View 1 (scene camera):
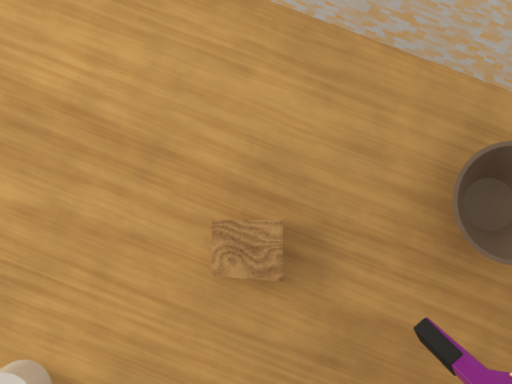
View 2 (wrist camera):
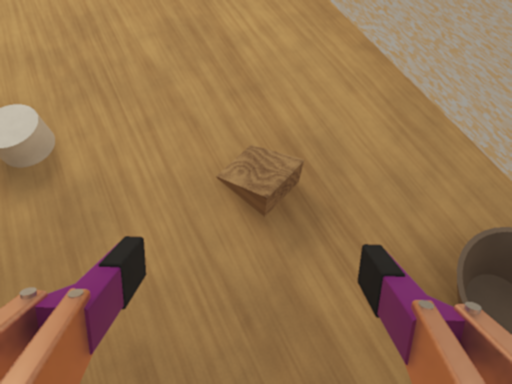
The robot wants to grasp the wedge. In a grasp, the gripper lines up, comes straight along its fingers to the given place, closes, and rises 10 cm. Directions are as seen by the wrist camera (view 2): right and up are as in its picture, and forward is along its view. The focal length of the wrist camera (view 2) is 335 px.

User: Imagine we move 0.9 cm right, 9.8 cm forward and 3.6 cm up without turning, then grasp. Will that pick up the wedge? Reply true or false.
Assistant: false

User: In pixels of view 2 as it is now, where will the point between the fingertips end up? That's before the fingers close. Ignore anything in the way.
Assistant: (265, 186)

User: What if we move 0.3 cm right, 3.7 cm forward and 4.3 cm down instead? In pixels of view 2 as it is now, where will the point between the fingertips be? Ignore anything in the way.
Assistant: (259, 322)

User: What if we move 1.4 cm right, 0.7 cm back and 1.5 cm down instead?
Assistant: (284, 297)
